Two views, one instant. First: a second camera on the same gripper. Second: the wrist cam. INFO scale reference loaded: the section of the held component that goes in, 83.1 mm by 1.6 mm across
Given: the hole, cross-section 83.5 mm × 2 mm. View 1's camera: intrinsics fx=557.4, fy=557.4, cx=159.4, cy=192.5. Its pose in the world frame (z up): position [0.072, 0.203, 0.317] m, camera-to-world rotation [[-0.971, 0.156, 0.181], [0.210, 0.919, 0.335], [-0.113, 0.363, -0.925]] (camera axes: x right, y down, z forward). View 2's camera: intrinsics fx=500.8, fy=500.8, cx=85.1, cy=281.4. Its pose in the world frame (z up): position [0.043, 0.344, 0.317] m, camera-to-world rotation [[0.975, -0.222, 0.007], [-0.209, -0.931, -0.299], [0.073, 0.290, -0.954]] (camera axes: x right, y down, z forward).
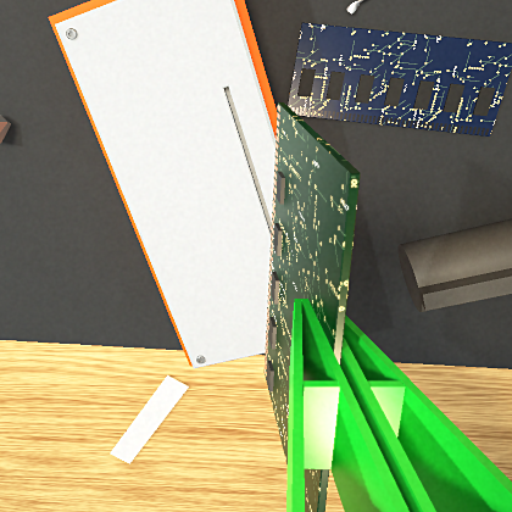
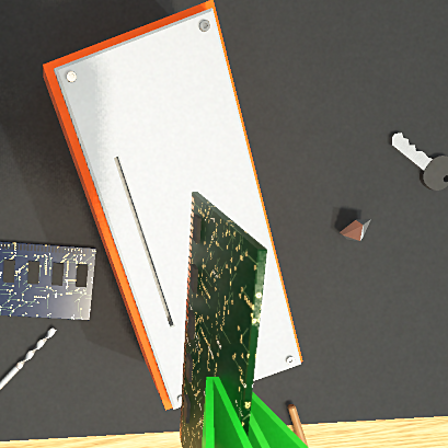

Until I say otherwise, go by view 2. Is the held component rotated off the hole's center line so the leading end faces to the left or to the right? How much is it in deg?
5 degrees right
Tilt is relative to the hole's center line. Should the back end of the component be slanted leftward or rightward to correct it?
It should be slanted rightward.
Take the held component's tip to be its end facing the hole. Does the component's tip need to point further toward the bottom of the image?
Yes
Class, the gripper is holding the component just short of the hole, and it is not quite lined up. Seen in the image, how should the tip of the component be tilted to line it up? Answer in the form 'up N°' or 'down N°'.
down 2°
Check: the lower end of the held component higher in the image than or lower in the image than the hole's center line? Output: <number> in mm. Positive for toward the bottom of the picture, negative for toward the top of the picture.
+7.9
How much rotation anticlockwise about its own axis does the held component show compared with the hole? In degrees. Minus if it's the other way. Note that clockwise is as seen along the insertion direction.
-19
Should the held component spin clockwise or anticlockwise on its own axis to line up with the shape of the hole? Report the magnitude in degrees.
19 degrees anticlockwise
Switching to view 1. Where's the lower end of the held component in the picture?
(272, 248)
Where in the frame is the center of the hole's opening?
(256, 182)
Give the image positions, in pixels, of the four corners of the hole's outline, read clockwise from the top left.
(224, 91), (229, 90), (285, 264), (280, 265)
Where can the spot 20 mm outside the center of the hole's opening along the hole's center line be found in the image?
(259, 201)
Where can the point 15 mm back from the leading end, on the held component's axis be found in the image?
(282, 273)
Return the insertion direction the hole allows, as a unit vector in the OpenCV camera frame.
[0.11, -0.36, 0.92]
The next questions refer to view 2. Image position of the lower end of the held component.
(187, 324)
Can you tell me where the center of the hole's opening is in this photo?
(145, 246)
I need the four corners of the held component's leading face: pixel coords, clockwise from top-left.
(191, 198), (197, 198), (184, 431), (179, 431)
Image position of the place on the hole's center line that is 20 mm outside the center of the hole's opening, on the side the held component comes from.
(154, 256)
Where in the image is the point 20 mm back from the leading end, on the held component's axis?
(200, 353)
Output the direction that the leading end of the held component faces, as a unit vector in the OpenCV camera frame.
[0.02, -0.33, 0.94]
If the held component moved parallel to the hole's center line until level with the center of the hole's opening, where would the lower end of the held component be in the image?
(143, 263)
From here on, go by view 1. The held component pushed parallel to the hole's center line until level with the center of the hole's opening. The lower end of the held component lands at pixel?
(259, 164)
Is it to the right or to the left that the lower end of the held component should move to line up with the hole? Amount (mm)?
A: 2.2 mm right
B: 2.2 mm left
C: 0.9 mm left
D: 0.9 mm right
B
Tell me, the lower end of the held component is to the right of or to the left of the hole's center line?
Right
